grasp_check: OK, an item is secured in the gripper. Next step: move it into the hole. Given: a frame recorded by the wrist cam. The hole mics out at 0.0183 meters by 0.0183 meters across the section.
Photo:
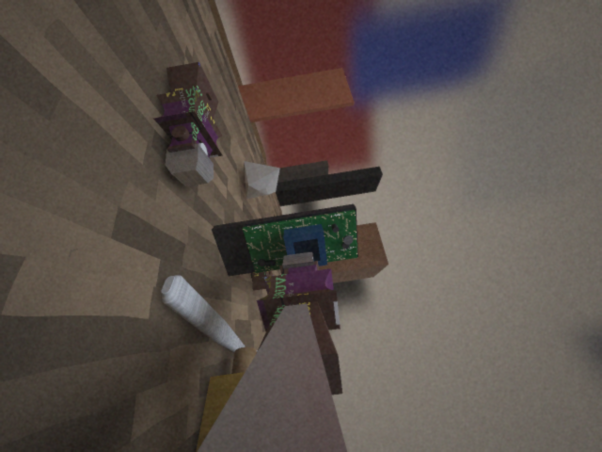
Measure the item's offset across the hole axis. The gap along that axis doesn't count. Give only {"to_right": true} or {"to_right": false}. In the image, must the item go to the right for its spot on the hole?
{"to_right": true}

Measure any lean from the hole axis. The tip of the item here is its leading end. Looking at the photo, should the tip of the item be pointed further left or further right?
It should be pointed further left.

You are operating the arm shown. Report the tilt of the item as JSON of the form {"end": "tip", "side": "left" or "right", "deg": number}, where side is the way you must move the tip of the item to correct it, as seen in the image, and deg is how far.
{"end": "tip", "side": "left", "deg": 2}

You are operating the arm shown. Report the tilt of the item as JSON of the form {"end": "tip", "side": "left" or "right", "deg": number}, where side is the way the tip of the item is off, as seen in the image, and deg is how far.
{"end": "tip", "side": "right", "deg": 2}

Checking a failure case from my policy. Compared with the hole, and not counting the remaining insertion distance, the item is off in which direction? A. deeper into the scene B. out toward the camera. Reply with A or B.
B
